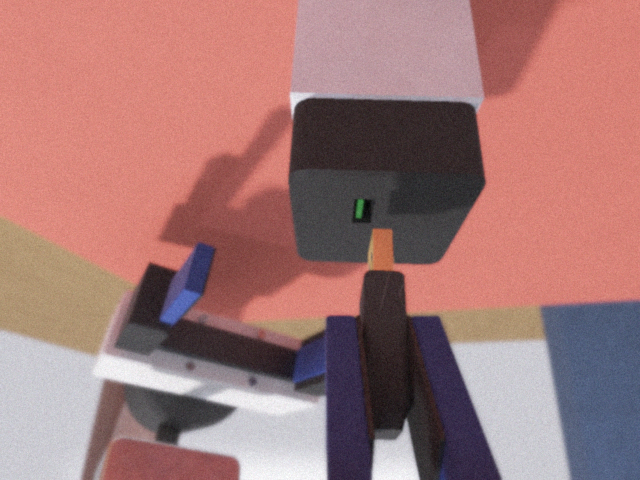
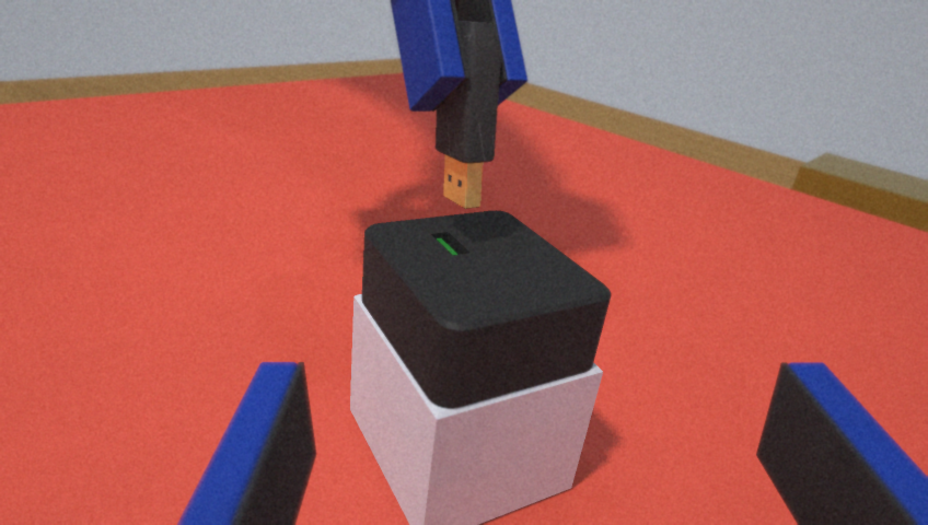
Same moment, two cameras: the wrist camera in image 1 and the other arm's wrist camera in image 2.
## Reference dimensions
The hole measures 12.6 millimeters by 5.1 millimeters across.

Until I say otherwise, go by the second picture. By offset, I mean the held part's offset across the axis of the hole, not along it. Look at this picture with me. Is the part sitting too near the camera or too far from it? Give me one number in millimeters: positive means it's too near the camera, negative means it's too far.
-4.6 mm
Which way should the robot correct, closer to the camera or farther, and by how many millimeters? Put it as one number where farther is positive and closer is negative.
-4.6 mm
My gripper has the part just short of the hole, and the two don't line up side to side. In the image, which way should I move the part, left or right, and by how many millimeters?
Left, 1.6 mm
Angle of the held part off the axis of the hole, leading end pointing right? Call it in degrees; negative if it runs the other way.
4
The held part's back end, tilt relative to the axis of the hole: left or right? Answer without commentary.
left
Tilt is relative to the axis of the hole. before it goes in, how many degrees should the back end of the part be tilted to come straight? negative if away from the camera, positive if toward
+5°
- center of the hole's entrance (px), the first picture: (363,211)
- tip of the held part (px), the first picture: (379,242)
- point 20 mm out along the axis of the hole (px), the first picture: (363,285)
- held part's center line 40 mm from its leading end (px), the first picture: (383,417)
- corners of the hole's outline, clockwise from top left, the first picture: (354,198), (375,199), (370,223), (351,222)
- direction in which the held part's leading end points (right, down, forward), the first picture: [0.05, -0.84, 0.54]
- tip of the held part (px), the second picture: (461,201)
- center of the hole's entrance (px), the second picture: (450,243)
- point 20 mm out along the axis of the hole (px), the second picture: (458,169)
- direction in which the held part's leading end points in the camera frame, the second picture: [-0.05, 0.93, 0.38]
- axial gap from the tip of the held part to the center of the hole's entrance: 9.9 mm
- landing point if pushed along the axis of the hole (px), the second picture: (457,236)
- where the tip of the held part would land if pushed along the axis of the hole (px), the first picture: (379,206)
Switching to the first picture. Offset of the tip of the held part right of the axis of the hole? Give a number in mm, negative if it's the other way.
4.0
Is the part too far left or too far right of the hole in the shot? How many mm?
Right, 4.0 mm
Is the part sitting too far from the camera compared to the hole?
No
